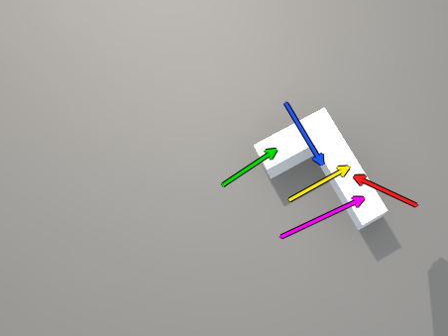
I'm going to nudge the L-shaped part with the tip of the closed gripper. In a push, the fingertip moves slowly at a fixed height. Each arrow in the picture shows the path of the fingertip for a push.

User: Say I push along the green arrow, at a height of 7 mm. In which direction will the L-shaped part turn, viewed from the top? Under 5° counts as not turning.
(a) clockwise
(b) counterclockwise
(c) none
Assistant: a
